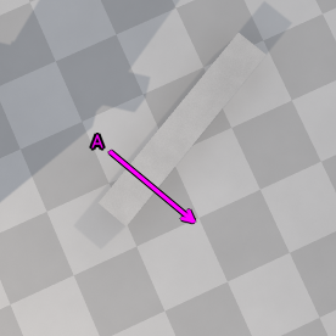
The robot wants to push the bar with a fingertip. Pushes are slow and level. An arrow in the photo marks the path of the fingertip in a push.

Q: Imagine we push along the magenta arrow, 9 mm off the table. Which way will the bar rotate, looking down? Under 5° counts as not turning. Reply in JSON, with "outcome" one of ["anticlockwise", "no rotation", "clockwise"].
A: {"outcome": "anticlockwise"}

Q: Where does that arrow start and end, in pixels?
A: From [110, 152] to [193, 221]
